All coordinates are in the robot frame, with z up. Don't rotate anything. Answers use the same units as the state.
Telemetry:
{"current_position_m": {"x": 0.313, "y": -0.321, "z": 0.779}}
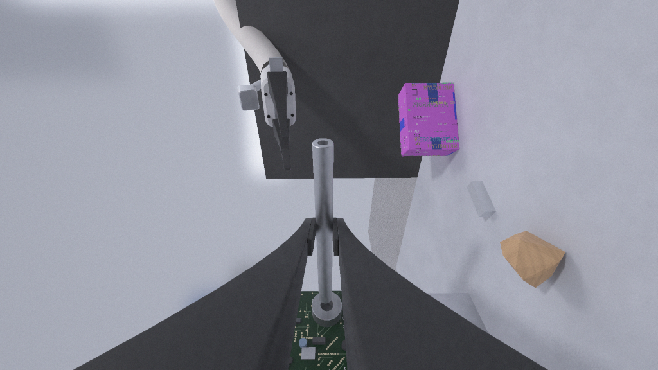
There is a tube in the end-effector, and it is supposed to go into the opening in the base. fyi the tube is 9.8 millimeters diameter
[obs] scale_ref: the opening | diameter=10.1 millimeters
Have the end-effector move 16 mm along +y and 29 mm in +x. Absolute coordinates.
{"x": 0.342, "y": -0.305, "z": 0.779}
